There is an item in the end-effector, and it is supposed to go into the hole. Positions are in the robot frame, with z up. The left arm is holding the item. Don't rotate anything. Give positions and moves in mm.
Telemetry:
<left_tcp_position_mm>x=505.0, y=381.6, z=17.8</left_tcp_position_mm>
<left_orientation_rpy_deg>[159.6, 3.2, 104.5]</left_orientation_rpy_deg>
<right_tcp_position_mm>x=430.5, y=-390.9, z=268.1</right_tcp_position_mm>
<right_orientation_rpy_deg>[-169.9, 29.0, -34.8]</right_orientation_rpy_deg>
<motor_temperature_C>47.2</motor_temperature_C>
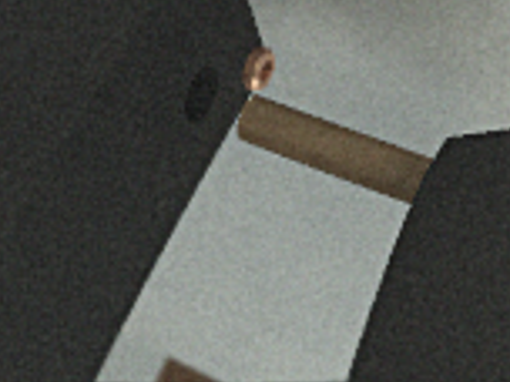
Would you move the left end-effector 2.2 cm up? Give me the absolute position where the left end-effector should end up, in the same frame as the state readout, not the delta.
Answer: x=505.0, y=381.6, z=39.8
